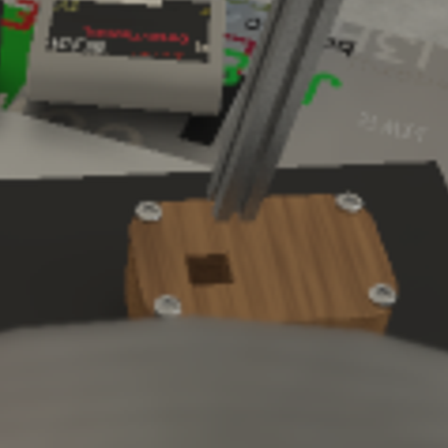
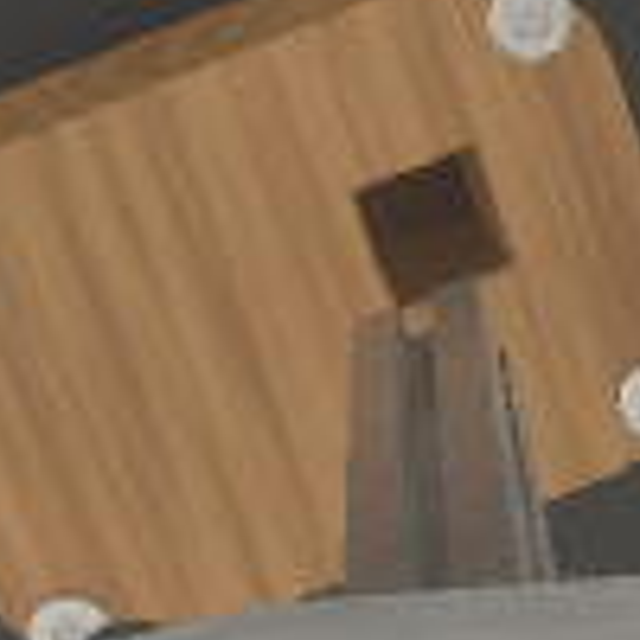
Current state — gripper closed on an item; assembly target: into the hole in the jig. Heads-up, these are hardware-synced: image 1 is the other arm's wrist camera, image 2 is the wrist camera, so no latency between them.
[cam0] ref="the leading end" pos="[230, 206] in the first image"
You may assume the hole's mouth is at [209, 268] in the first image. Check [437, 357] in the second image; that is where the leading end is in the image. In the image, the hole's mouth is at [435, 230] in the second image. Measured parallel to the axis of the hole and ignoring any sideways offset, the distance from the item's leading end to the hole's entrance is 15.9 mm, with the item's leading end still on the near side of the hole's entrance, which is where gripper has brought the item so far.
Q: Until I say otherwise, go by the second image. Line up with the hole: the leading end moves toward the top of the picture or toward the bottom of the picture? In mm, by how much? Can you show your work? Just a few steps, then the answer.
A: Leading end at [437, 357], hole at [435, 230]
Gap along the axis ≈ 15.9 mm
Pushed straight in, it lands at [407, 306]
Its miss has a component of 75.0 px toward the bottom of the picture
Scale that way ≈ 12.06 px/mm
Offset = 75.0 / 12.06 = 6.2 mm
Answer: up, 6.2 mm
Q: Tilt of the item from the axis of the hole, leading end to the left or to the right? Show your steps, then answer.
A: Leading end at [437, 357]
50 mm back along its center line: [452, 547]
If it were straight, that would be at [563, 574]
The difference has a component of 109.4 px to the left
At about 16.19 px/mm, that's 109.4 / 16.19 = 6.8 mm
Its tail end leans asin(6.8 / 50) = 8° that way, so its leading end points to the right
Answer: right
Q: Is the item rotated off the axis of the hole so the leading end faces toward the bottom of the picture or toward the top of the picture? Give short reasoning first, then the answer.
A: Leading end at [437, 357]
50 mm back along its center line: [452, 547]
If it were straight, that would be at [563, 574]
The difference has a component of 29.5 px toward the top of the picture
At about 15.52 px/mm, that's 29.5 / 15.52 = 1.9 mm
Its tail end leans asin(1.9 / 50) = 2° that way, so its leading end points toward the bottom of the picture
Answer: down
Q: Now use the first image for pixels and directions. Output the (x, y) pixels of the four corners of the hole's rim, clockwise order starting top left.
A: [185, 254], [226, 252], [233, 282], [191, 284]
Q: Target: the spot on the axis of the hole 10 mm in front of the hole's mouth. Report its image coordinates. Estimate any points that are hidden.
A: [213, 239]
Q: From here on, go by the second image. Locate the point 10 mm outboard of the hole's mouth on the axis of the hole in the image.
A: [455, 258]
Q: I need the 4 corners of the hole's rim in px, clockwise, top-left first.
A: [353, 193], [474, 145], [516, 265], [397, 312]
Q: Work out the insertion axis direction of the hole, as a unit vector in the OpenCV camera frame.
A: [-0.15, -0.39, 0.91]
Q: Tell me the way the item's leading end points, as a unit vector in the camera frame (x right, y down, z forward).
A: [-0.01, -0.36, 0.93]
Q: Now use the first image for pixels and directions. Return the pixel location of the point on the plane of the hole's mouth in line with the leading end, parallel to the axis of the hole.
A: [222, 253]
